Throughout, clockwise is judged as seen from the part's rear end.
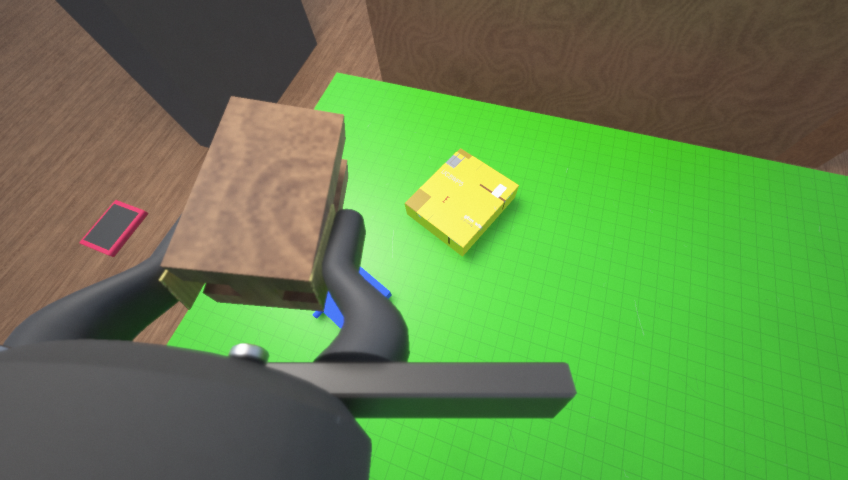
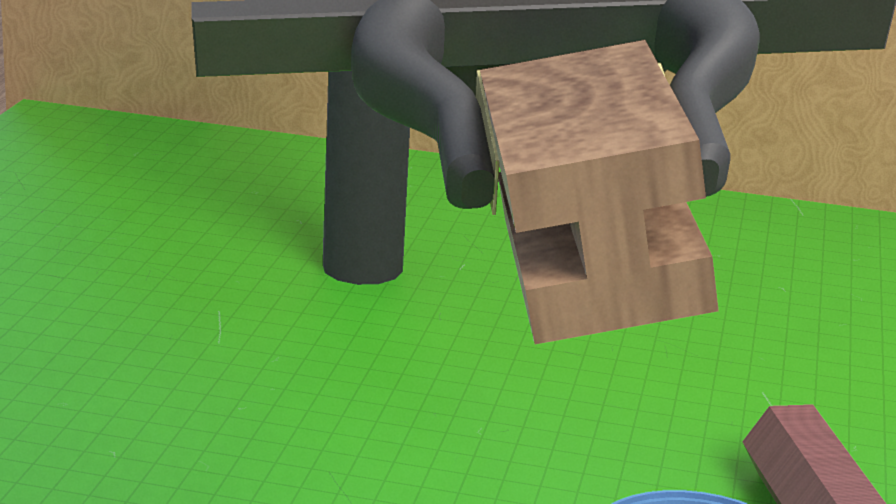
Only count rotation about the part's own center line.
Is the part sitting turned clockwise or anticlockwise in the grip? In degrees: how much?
9° clockwise
